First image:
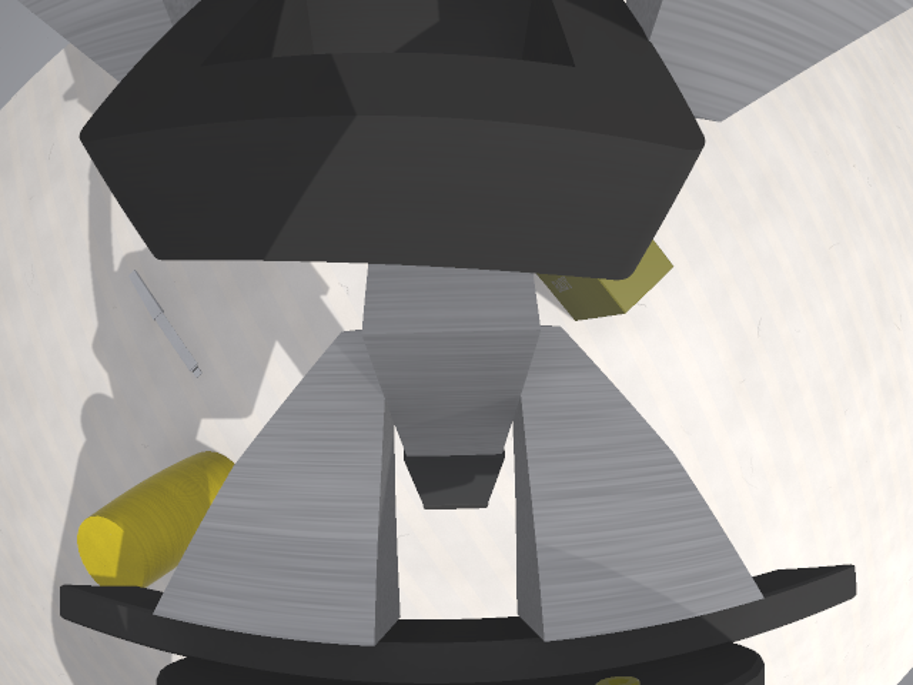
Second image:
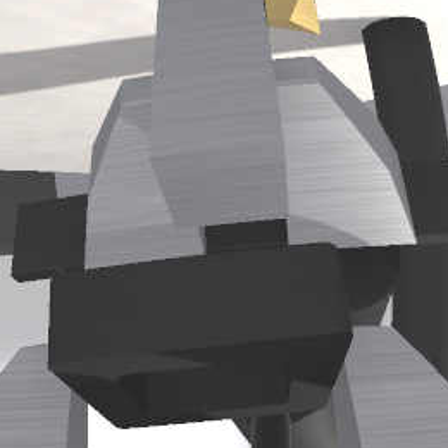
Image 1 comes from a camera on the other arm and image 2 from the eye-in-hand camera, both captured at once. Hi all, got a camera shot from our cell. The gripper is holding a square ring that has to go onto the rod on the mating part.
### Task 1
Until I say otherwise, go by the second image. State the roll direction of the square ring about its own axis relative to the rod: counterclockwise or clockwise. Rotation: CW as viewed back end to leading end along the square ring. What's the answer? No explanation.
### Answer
Clockwise
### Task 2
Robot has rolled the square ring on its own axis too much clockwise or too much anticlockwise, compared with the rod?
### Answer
clockwise
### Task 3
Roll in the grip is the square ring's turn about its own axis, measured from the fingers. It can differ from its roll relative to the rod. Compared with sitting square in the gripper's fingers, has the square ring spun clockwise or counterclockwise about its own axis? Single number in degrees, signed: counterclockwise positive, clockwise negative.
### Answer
5
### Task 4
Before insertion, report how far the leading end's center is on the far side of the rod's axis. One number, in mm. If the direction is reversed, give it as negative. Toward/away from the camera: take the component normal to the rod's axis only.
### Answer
0.7
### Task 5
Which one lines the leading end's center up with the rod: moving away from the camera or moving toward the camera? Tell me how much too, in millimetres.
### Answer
Toward, 0.7 mm
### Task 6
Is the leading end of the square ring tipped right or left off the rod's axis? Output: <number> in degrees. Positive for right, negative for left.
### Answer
-3
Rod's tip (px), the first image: [449, 260]
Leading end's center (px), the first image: [404, 110]
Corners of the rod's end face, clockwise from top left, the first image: [374, 206], [522, 203], [541, 329], [361, 334]
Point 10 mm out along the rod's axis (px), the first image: [448, 203]
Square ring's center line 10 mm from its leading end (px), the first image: [401, 10]
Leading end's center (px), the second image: [204, 314]
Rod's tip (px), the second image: [224, 189]
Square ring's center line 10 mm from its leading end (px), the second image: [209, 379]
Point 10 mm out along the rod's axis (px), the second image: [226, 240]
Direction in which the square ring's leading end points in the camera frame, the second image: [-0.08, -0.94, 0.33]
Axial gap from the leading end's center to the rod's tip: 22.3 mm
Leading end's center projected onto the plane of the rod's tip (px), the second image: [202, 192]
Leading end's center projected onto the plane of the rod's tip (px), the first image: [419, 262]
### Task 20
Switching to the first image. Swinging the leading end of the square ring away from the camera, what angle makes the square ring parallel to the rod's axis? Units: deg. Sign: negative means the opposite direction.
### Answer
-1
